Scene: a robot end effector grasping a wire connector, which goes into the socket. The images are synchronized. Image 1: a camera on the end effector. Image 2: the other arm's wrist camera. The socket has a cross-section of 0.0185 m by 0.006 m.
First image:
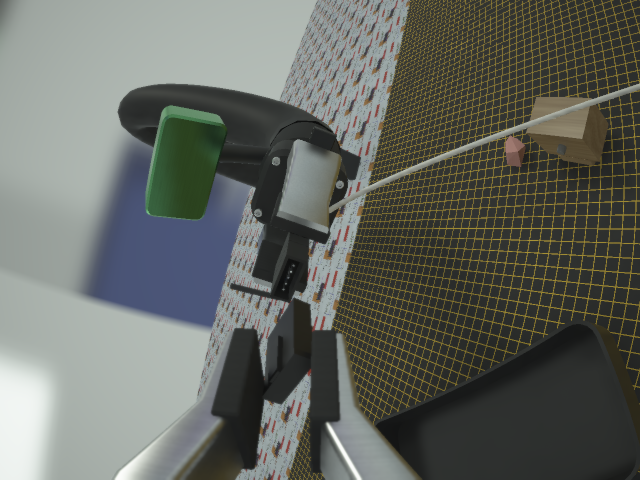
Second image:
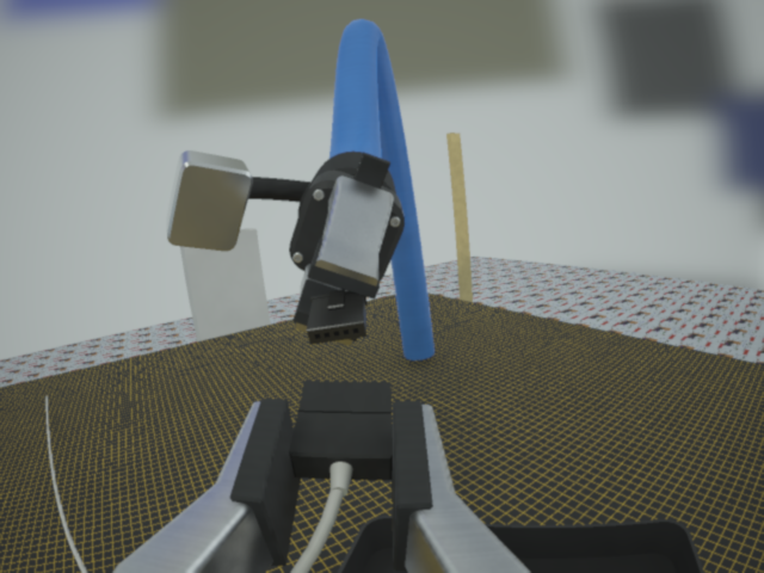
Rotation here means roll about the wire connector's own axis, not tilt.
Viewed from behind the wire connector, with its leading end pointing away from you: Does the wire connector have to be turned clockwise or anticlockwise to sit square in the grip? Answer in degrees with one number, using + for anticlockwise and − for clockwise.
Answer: 29

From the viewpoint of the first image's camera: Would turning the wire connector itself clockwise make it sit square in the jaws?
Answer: no
